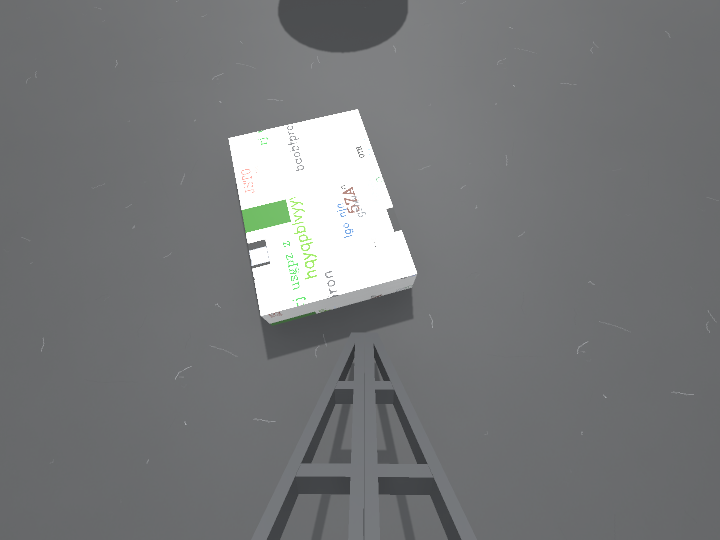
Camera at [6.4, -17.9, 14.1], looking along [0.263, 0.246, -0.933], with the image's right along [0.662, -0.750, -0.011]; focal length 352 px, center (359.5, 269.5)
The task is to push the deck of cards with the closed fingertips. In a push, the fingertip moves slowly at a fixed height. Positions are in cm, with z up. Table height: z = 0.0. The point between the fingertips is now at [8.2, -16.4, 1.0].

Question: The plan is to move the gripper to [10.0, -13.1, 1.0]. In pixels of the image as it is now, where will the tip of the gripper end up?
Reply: [331, 251]

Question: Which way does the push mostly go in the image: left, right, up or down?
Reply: up

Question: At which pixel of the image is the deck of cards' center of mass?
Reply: [317, 210]

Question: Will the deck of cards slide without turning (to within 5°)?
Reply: Yes.

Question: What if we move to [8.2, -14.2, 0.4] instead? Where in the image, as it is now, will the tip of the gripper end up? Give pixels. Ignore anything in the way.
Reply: [322, 304]

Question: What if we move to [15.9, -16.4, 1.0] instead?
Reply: [481, 203]

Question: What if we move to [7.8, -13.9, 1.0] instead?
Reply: [307, 303]
